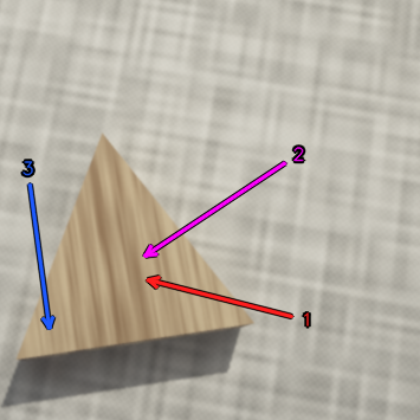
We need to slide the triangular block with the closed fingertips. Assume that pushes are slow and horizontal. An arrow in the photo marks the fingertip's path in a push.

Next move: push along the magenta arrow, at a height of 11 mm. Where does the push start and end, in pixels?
From (284, 163) to (145, 255)

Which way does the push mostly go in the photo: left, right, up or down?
left

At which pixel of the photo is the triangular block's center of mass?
(123, 273)

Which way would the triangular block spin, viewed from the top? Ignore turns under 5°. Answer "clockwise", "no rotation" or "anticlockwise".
no rotation
